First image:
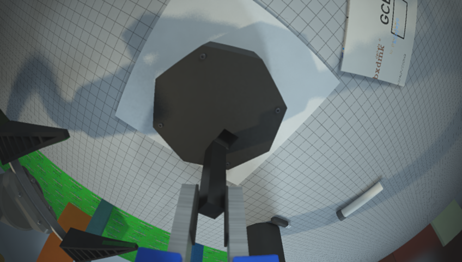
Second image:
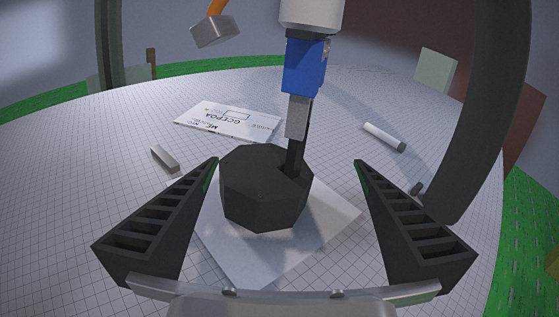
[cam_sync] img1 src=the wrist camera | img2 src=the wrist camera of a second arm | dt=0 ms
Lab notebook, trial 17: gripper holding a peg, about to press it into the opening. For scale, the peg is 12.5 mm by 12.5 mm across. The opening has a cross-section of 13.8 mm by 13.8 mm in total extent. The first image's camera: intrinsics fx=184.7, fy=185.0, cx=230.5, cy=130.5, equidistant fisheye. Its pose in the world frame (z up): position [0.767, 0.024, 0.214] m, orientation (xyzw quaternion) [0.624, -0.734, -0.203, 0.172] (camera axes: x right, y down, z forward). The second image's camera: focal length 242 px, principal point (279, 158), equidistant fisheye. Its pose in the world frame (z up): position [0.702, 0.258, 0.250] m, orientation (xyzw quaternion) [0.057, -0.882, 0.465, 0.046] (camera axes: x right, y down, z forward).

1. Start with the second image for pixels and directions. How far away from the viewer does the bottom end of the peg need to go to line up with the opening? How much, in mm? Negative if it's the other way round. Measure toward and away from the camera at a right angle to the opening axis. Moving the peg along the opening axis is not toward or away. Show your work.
The second image: leading end at (291, 174), opening at (285, 168)
The first image: leading end at (215, 148), opening at (226, 139)
Let g be the gap along the axis, d the offset away from the second image's camera, and s the offset to the right in the second image
s ≈ 8.5 mm
In the second image it looks -5.6 mm out along the axis: 0.81 g + 0.59 d - 0.01 s = -5.6
In the first image it looks -8.8 mm across the axis (right is positive): 0.99 d + 0.12 s = -8.8
Solving: g = 0.4 mm, d = -9.9 mm
Answer: 9.9

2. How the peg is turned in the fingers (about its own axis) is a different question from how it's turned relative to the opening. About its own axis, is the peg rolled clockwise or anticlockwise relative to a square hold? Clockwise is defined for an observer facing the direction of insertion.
clockwise

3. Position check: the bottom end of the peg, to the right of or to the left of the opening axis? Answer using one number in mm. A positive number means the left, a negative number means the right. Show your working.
Leading end at (291, 174), opening at (285, 168)
Gap along the axis ≈ 0.4 mm
Pushed straight in, it lands at (291, 175)
Its miss has a component of 7.7 px to the right
Scale that way ≈ 0.91 px/mm
Offset = 7.7 / 0.91 = 8.5 mm
Answer: -8.5
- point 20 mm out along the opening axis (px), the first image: (225, 154)
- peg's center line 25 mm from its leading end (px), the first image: (214, 168)
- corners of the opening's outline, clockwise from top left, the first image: (224, 129), (238, 137), (228, 149), (214, 140)
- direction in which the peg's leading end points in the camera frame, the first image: [-0.03, -0.49, 0.87]
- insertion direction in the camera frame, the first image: [0.00, -0.51, 0.86]
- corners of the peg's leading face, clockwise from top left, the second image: (283, 173), (291, 170), (299, 175), (291, 179)
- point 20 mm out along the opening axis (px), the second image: (287, 153)
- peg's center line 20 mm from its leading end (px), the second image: (294, 159)
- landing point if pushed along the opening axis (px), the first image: (215, 148)

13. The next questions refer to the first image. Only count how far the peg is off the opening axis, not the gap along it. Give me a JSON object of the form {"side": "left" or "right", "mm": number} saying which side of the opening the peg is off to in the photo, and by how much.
{"side": "left", "mm": 8.3}

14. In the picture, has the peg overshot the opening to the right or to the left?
It has overshot to the left.
